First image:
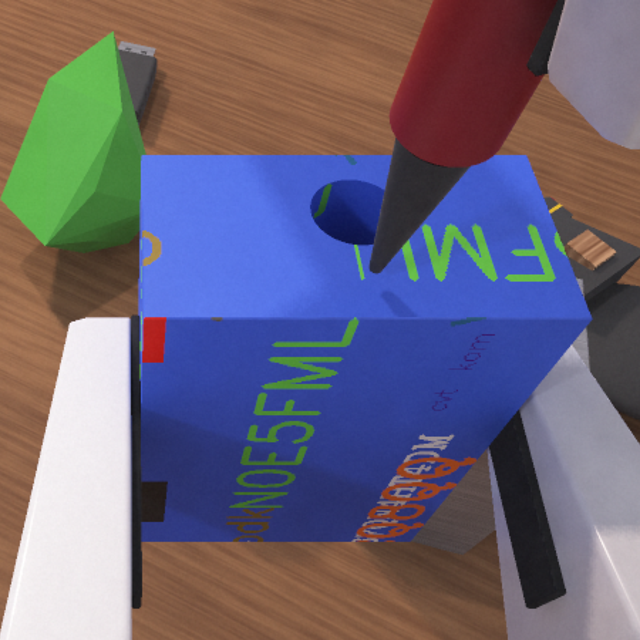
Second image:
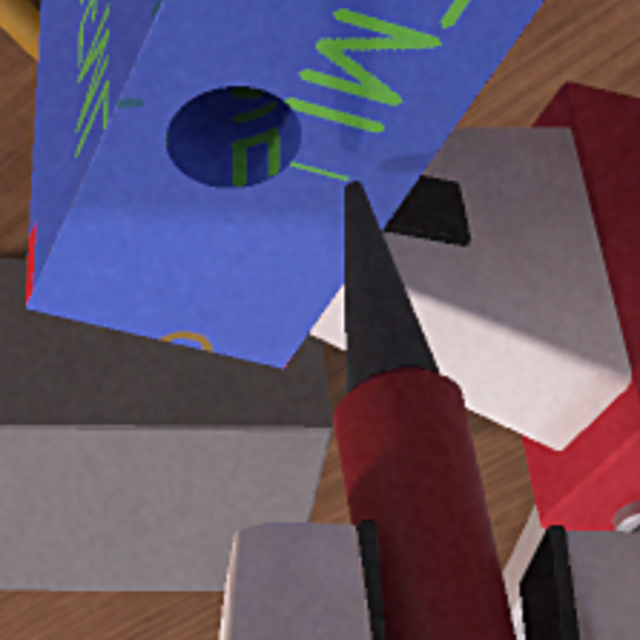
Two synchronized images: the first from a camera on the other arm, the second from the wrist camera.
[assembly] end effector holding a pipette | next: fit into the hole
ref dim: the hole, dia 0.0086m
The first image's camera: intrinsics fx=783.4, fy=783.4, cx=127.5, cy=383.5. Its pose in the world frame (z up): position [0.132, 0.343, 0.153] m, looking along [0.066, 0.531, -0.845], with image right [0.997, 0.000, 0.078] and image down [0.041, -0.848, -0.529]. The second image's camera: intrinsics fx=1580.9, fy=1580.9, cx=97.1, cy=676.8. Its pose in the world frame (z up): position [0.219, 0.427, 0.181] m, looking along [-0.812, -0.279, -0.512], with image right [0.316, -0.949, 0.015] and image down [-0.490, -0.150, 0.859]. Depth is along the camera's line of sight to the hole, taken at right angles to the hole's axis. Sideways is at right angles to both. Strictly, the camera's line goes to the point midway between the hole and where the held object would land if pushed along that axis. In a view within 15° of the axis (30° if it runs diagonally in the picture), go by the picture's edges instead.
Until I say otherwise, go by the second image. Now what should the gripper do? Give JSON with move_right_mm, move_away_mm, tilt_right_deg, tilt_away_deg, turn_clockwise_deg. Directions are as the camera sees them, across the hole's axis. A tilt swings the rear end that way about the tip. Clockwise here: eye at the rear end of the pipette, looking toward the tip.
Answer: {"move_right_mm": -7.4, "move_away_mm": -3.7, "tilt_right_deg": -6, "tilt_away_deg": -3, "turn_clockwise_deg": 0}

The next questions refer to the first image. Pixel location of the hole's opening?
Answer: (355, 211)

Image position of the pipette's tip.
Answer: (375, 267)

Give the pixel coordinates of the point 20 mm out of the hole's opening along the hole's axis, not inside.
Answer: (422, 13)

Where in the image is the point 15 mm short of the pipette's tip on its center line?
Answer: (435, 145)

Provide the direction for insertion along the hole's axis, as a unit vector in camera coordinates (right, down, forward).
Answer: [0.00, 0.54, 0.84]

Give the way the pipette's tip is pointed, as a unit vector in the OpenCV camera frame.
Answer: [0.00, 0.44, 0.90]

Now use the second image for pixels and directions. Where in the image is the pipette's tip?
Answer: (353, 187)

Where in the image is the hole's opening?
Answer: (233, 139)

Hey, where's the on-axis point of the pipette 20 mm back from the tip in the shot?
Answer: (405, 450)

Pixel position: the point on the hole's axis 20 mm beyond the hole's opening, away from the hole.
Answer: (240, 395)

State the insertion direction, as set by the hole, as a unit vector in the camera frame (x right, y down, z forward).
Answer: [0.02, -0.89, 0.45]

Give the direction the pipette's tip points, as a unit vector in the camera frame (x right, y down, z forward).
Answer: [-0.09, -0.91, 0.42]

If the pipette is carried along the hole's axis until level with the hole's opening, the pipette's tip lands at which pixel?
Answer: (352, 170)

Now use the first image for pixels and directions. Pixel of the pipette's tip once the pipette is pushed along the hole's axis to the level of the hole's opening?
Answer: (371, 278)

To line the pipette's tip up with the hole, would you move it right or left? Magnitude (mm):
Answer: 3 mm left

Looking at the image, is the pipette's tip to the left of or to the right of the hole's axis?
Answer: right
